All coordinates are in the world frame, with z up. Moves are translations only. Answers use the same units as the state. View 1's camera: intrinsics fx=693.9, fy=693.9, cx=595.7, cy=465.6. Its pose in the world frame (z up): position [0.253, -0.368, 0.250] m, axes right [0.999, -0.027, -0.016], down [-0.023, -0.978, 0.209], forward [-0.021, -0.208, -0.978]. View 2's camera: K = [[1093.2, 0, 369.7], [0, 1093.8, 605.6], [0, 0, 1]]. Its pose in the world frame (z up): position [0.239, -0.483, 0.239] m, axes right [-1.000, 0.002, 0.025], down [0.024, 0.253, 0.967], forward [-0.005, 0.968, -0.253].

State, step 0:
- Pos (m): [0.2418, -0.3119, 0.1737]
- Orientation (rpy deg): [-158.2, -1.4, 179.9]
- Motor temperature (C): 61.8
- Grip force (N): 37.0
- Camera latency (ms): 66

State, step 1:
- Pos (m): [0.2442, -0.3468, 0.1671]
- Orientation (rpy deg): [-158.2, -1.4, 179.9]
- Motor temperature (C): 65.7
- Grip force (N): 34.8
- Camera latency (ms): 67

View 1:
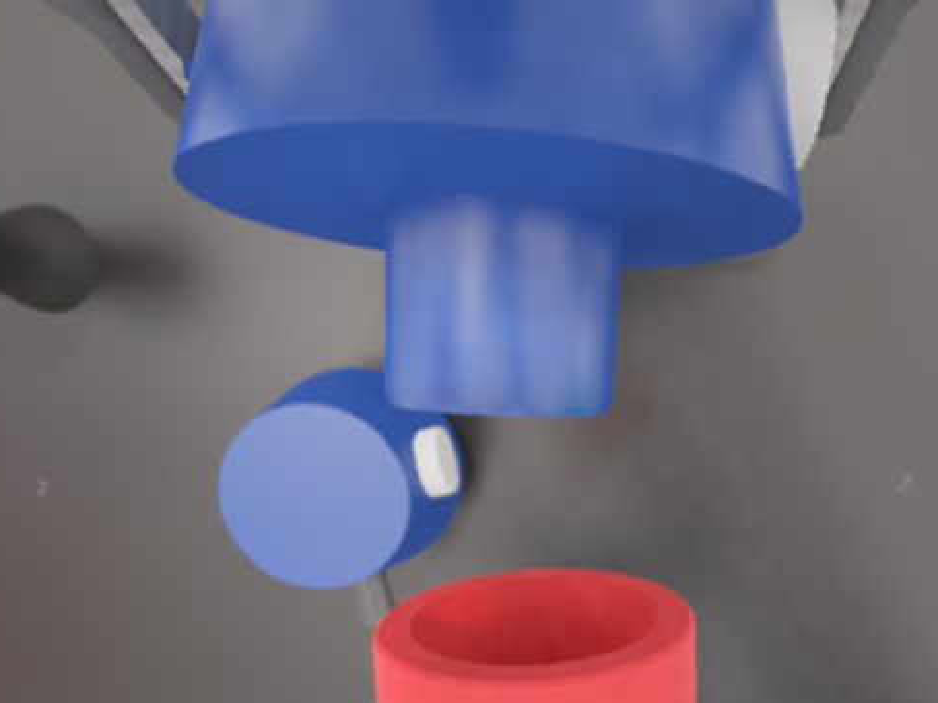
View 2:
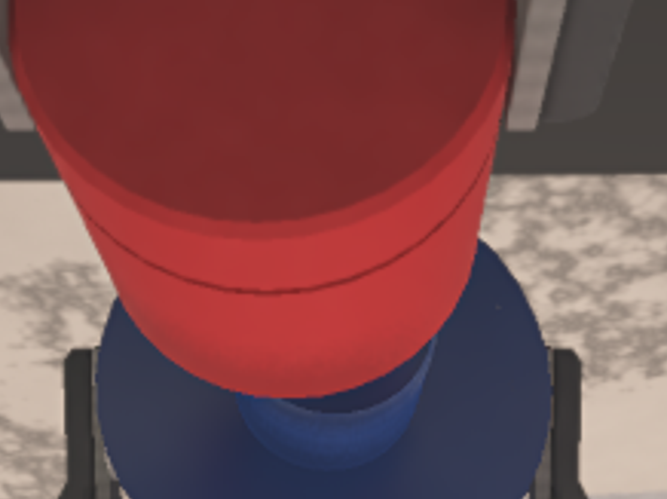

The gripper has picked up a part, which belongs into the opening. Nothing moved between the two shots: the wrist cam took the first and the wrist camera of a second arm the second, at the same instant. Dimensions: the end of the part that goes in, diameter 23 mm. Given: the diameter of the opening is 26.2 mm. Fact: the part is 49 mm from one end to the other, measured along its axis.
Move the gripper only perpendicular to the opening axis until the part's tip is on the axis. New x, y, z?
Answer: [0.2472, -0.3467, 0.1685]
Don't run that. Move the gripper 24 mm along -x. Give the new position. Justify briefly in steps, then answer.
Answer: Now at [0.2442, -0.3468, 0.1671]
Move by [-0.0240, 0.0000, 0.0000]
x: 0.2442 - 0.0240 = 0.2202
y: -0.3468 + 0.0000 = -0.3468
z: 0.1671 + 0.0000 = 0.1671
Final answer: [0.2202, -0.3468, 0.1671]
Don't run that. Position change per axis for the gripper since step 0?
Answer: [0.0024, -0.0349, -0.0066]
